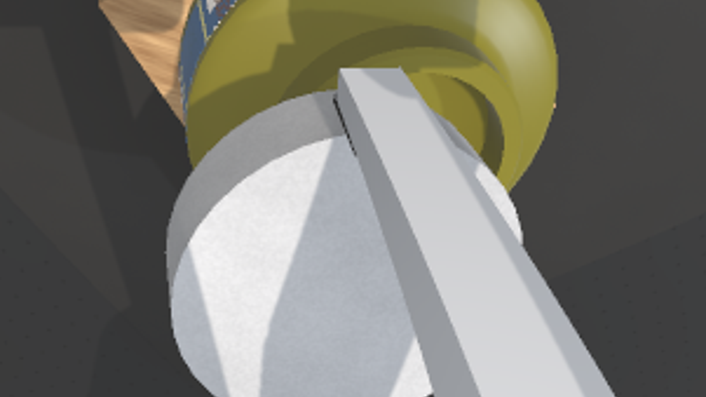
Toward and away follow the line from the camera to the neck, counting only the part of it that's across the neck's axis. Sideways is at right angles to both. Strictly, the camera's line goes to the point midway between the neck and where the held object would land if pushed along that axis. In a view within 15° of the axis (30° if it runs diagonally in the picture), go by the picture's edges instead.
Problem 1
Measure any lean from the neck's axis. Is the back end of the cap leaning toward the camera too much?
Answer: Yes
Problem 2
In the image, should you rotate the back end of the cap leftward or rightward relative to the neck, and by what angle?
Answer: Leftward, 4°
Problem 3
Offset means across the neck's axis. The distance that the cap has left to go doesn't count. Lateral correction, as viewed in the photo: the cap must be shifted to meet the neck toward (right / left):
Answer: Right
